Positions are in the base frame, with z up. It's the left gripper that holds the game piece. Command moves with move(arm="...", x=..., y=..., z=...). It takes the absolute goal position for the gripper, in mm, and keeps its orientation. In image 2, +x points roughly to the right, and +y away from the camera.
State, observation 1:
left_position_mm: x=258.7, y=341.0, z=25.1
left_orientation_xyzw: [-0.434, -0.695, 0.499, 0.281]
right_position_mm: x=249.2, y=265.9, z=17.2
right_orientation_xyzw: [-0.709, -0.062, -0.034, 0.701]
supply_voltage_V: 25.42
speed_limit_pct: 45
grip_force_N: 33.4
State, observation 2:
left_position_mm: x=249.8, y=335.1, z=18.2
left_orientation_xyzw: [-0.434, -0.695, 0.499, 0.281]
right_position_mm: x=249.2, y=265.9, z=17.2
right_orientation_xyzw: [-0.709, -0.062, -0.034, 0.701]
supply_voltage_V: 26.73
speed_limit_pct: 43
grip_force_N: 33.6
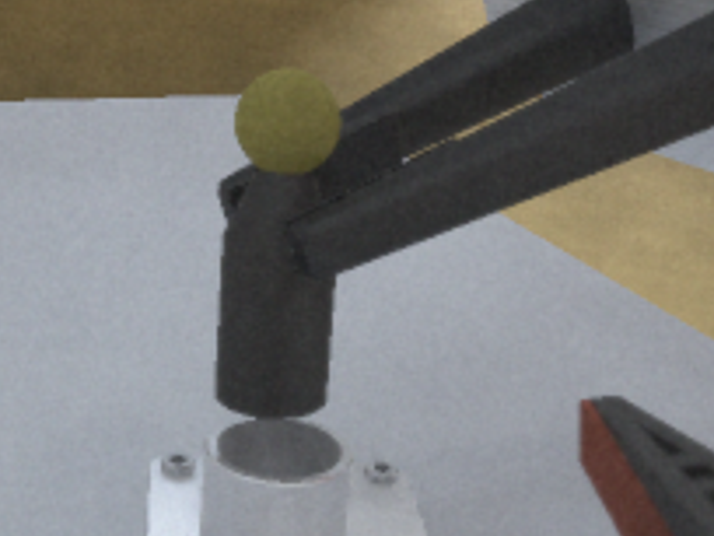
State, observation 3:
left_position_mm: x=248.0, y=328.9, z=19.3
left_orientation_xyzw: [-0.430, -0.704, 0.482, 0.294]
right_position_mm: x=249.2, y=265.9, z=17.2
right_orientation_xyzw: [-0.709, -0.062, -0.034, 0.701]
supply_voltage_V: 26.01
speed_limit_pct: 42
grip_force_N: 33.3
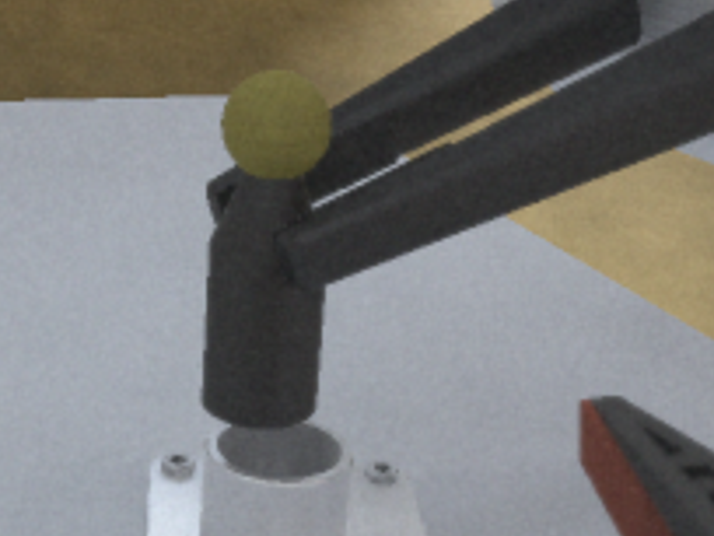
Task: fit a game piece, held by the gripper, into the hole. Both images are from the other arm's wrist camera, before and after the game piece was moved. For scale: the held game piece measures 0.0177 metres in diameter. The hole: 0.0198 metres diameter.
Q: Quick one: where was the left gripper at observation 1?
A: x=258.7, y=341.0, z=25.1
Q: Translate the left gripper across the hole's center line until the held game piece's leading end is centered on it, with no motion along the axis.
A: move(arm="left", x=251.8, y=331.0, z=19.3)
